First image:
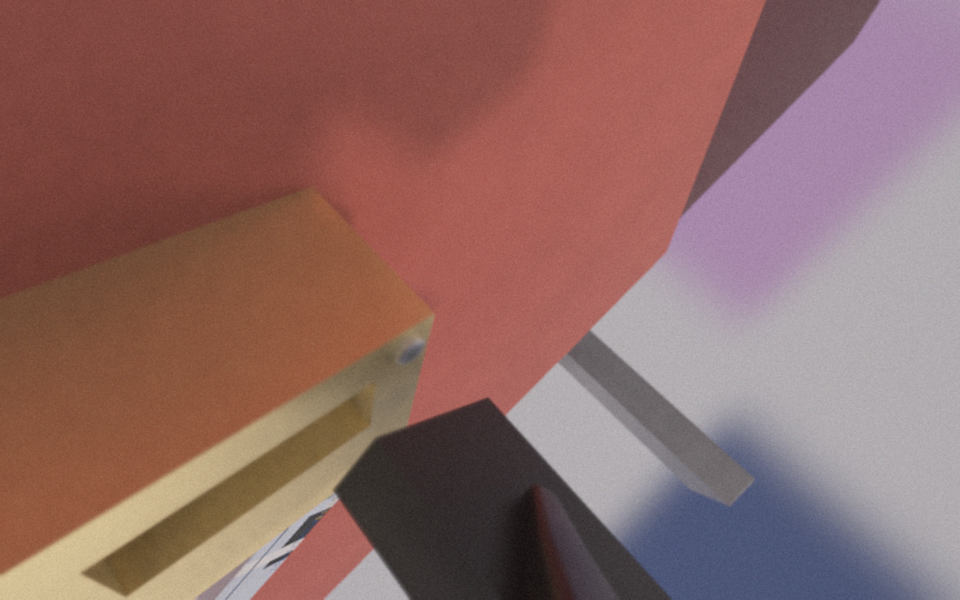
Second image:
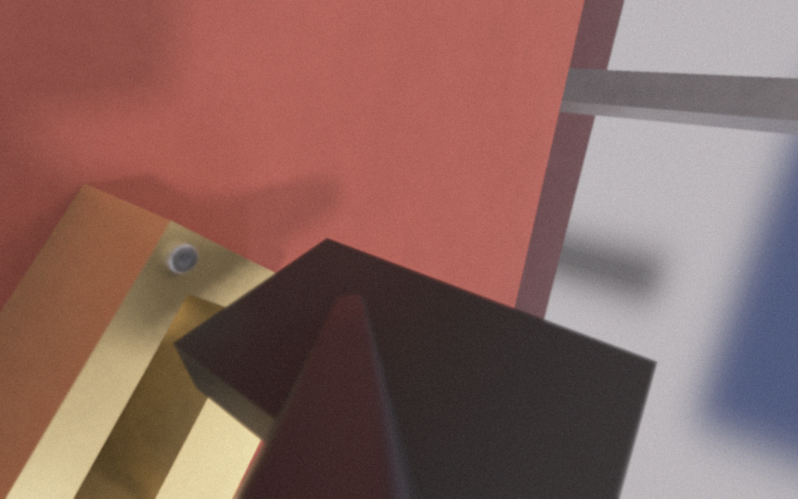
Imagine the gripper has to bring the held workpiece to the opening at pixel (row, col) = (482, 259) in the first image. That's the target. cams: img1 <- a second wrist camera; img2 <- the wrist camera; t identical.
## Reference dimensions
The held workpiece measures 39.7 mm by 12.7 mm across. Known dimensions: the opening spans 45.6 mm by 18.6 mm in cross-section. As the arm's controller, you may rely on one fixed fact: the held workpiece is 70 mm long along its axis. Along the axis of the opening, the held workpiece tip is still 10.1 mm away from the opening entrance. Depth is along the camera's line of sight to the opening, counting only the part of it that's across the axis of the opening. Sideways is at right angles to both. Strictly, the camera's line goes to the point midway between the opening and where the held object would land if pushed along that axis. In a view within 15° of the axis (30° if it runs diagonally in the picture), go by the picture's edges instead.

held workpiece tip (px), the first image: (423, 435)
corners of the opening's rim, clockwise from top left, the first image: (79, 573), (376, 380), (370, 425), (126, 597)
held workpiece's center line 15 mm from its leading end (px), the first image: (474, 498)
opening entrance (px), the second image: (169, 404)
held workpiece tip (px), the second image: (268, 305)
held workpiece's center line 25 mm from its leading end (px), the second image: (355, 352)
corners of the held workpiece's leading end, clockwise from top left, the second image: (172, 343), (326, 237), (335, 279), (196, 388)
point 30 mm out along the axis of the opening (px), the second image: (260, 481)
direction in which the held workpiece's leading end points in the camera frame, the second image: [-0.81, -0.29, 0.51]
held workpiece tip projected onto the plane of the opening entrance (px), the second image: (239, 290)
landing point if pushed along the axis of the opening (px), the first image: (390, 397)
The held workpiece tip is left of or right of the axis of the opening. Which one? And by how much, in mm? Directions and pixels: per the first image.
26.0 mm right
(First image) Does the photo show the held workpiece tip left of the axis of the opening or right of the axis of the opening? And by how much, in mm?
26.0 mm right
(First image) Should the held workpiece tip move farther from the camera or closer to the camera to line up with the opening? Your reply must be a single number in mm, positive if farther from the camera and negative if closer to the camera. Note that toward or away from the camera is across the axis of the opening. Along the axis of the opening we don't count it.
-8.4
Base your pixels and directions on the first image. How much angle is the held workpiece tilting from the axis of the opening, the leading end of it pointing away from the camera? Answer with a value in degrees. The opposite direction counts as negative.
0
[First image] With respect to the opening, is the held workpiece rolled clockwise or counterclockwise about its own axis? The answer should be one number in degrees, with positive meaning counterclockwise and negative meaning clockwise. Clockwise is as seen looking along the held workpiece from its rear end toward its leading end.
-36
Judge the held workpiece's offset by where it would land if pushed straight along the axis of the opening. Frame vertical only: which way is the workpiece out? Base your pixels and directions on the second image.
Toward the top
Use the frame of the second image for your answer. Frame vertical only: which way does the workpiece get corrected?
Toward the bottom
